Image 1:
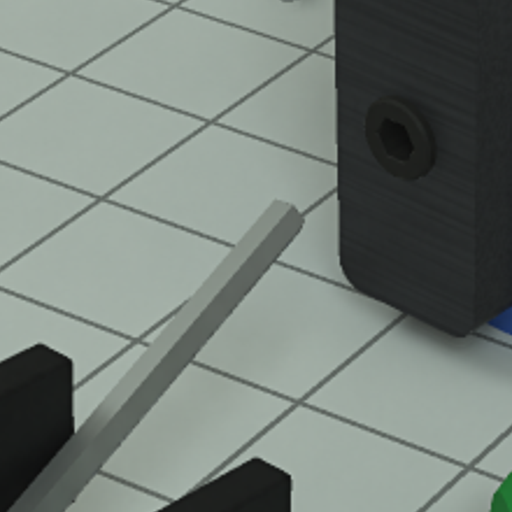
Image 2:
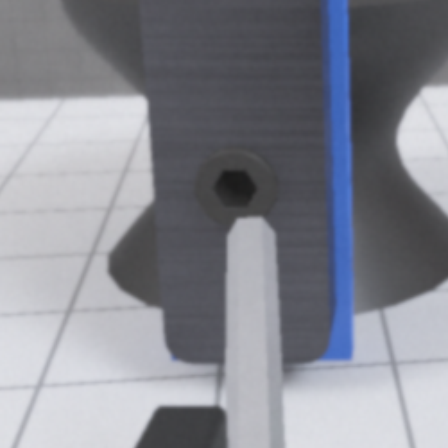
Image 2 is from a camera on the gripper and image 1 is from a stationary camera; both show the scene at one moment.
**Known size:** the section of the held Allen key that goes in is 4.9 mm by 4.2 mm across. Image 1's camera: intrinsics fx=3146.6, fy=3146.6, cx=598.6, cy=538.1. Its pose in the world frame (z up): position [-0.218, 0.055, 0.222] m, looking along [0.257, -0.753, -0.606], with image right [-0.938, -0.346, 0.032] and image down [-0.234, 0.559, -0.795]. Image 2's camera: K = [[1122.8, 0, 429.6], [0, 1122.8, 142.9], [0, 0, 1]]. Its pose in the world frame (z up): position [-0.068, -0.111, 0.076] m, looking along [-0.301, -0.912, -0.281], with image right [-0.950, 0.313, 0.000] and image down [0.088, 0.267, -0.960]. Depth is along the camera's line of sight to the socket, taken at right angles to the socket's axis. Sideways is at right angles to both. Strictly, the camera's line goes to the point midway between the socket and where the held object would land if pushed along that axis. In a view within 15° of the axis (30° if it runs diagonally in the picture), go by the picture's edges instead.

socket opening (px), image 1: (395, 140)
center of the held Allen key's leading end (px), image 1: (288, 214)
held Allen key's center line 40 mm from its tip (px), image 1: (85, 453)
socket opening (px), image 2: (235, 189)
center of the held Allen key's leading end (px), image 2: (251, 233)
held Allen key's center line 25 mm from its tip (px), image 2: (254, 399)
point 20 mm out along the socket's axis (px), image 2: (205, 248)
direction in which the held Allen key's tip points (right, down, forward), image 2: [-0.15, -0.51, 0.85]
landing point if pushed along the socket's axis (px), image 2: (281, 162)
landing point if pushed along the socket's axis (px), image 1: (433, 131)

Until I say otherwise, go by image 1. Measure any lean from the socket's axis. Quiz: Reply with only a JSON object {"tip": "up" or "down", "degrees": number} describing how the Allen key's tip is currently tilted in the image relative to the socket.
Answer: {"tip": "up", "degrees": 16}

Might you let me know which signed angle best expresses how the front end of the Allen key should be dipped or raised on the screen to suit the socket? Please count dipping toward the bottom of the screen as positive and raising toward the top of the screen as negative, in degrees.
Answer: +16°

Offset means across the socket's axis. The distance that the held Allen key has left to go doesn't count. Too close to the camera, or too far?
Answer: Too close.

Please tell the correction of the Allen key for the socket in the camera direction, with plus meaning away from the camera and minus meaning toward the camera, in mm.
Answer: +6.9 mm
